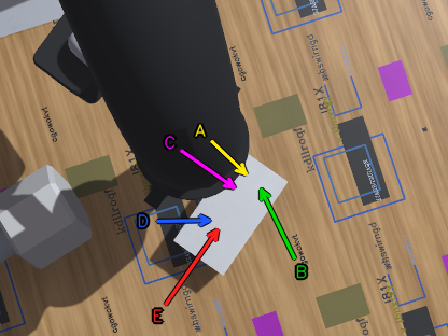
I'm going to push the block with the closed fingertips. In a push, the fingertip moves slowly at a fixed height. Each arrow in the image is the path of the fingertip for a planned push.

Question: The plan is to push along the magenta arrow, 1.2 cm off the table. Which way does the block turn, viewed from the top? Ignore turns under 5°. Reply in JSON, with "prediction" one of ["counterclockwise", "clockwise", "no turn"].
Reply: {"prediction": "clockwise"}
